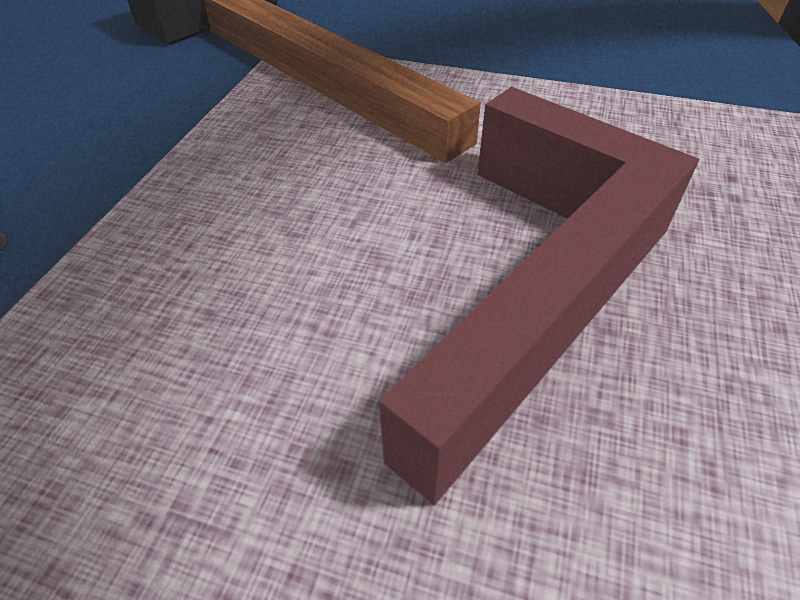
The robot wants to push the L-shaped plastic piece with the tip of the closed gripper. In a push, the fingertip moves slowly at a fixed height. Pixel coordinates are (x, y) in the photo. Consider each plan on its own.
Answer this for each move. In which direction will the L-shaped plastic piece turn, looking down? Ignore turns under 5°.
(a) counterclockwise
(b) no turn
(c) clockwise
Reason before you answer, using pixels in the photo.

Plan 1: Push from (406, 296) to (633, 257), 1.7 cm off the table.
Center of mass: (557, 248)
Looking along the push, its line passes 1.0 cm right of the center of mass.
Pushing on the right turns it counterclockwise.
Answer: a

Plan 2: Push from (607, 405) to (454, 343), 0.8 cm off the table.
Center of mass: (557, 248)
Looking along the push, its line passes 4.8 cm left of the center of mass.
Pushing on the left turns it clockwise.
Answer: c

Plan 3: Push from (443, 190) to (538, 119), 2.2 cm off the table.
Center of mass: (557, 248)
Looking along the push, its line passes 4.7 cm left of the center of mass.
Pushing on the left turns it clockwise.
Answer: c
